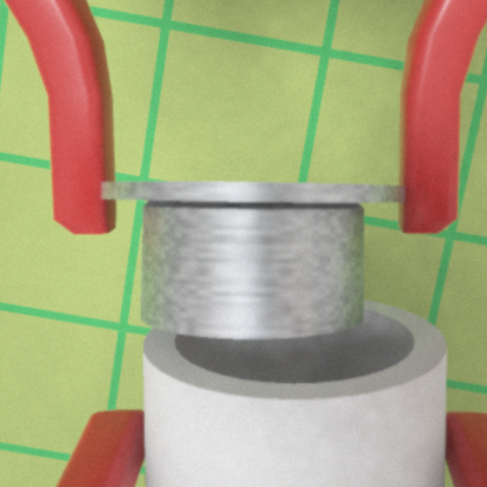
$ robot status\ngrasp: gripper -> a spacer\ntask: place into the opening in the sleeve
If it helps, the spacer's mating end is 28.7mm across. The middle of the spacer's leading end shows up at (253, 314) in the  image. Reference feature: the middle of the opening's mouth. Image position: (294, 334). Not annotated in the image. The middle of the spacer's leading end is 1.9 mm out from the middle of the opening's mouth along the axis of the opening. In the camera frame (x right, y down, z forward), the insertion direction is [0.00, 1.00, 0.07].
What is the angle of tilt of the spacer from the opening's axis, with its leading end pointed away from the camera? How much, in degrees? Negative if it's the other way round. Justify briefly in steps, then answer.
If it were straight, the spacer would be seen about 73° from end-on
It's seen about 80° from end-on
Its tail end leans 80 - 73 = 7° away from the camera, so its leading end points toward the camera
Answer: -7

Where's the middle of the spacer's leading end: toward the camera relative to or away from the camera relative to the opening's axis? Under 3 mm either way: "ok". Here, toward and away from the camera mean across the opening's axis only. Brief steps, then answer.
Leading end at (253, 314), opening at (294, 334)
Gap along the axis ≈ 1.9 mm
Pushed straight in, it lands at (253, 328)
Its miss has a component of 6.3 px away from the camera
Scale that way ≈ 2.6 px/mm
Offset = 6.3 / 2.6 = 2.4 mm
Answer: ok

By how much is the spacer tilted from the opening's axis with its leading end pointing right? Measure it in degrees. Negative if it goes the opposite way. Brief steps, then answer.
Leading end at (253, 314)
10 mm back along its center line: (254, 237)
If it were straight, that would be at (252, 238)
The difference has a component of 1.3 px right
At about 7.69 px/mm, that's 1.3 / 7.69 = 0.2 mm
Its tail end leans asin(0.2 / 10) = 1° that way, so its leading end points left
Answer: -1
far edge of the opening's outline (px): (291, 300)
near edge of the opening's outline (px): (299, 383)
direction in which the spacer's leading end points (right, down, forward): [-0.01, 1.00, -0.05]
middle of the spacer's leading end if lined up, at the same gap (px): (294, 319)
